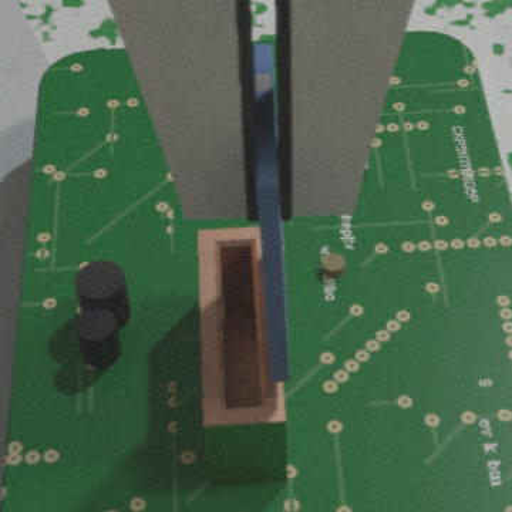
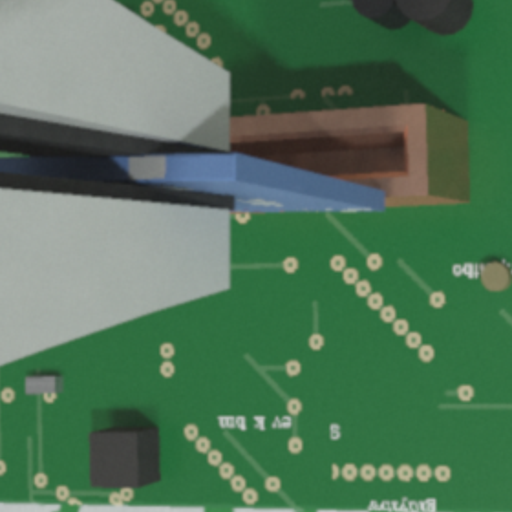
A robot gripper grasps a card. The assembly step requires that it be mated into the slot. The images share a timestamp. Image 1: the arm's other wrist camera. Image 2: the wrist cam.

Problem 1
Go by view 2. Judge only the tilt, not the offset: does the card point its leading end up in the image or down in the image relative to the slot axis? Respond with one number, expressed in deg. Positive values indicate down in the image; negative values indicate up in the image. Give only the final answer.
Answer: 2
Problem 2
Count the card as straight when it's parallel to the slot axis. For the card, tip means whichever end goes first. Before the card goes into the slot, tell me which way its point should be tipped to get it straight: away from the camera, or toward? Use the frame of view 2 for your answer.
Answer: Toward
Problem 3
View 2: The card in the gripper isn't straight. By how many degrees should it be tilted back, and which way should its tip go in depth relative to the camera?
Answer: 3°, tip toward the camera
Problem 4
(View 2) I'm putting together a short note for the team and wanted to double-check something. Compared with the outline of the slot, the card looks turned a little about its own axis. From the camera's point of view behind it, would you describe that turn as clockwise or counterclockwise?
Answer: Clockwise
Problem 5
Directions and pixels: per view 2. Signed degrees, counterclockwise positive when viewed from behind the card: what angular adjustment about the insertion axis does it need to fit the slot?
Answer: +2
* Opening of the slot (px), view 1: [239, 319]
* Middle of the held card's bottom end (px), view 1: [278, 308]
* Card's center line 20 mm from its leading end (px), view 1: [270, 192]
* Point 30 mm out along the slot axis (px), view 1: [225, 148]
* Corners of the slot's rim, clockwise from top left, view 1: [218, 244], [251, 242], [261, 403], [225, 405]
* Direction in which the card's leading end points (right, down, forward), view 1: [0.04, 0.68, 0.73]
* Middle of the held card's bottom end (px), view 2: [280, 202]
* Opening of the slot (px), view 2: [291, 157]
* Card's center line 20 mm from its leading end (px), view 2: [177, 183]
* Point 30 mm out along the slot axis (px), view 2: [108, 119]
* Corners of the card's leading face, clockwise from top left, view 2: [178, 193], [385, 191], [385, 211], [178, 212]
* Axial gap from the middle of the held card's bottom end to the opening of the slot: 2.1 mm
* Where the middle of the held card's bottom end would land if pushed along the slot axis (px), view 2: [289, 203]
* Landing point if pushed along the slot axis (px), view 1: [278, 319]
